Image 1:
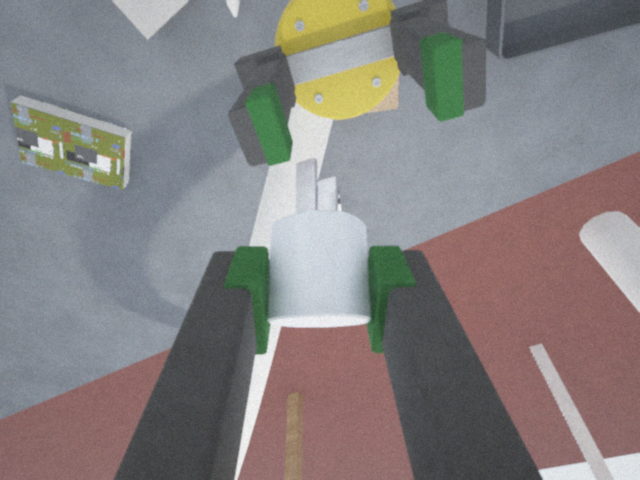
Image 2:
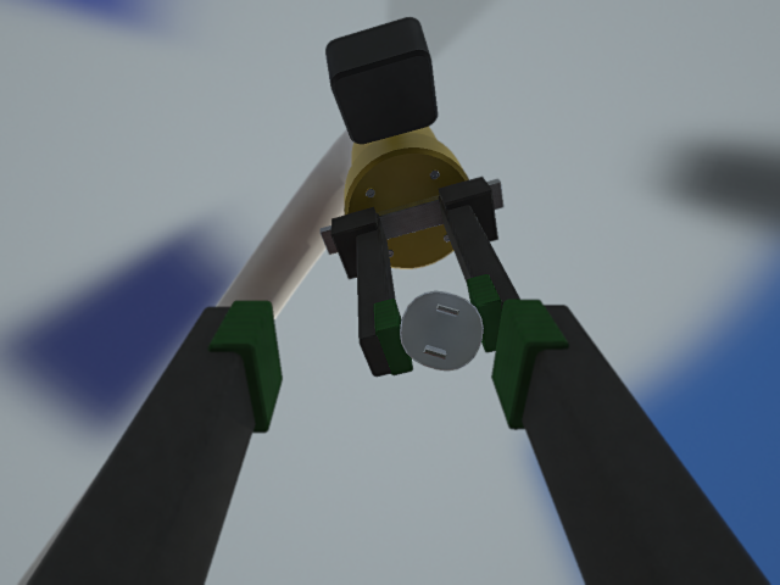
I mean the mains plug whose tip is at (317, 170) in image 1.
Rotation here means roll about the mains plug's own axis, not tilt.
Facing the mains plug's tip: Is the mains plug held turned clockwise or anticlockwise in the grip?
Clockwise
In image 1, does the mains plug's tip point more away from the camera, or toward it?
Away
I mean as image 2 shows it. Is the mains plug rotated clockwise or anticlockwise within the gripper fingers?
Clockwise
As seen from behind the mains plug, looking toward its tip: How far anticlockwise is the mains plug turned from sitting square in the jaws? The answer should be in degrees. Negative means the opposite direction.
+31
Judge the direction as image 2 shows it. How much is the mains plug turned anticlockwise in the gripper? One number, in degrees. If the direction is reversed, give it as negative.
-31
